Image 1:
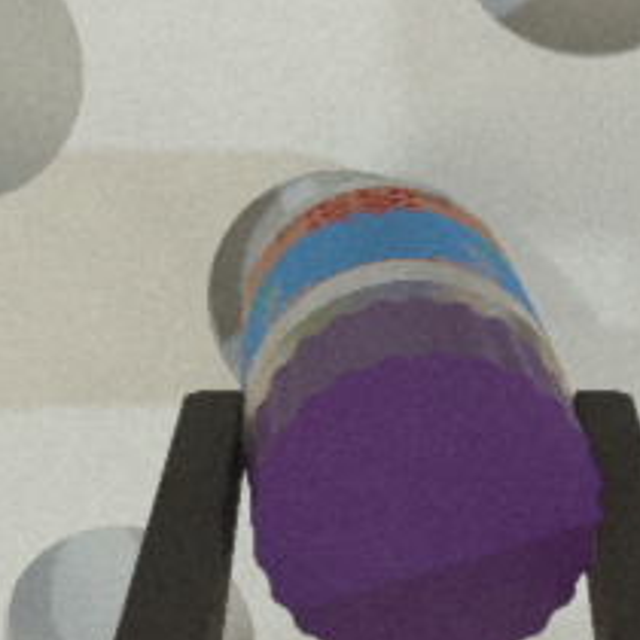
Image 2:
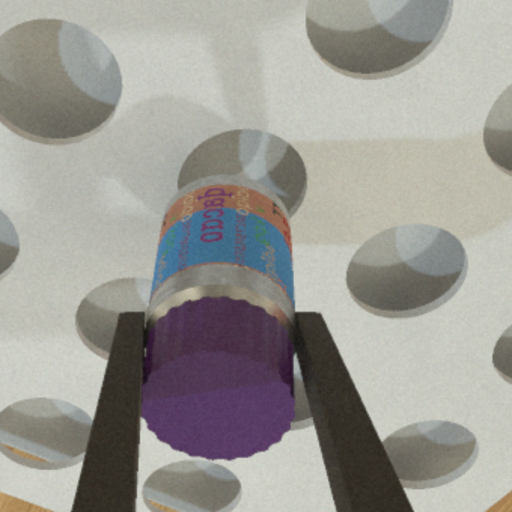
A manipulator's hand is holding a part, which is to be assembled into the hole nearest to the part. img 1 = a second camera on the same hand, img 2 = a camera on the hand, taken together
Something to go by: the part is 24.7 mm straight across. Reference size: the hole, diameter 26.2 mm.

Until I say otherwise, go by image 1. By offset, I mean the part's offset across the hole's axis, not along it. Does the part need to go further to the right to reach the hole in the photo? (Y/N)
N
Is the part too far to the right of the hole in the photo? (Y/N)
Y
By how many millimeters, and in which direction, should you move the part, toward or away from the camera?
3.0 mm away from the camera
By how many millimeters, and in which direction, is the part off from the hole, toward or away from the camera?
3.0 mm toward the camera
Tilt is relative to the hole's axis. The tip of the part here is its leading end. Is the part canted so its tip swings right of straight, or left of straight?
Left
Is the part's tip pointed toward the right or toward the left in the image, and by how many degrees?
Toward the left, 5.3°
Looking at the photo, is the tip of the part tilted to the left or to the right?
To the left.
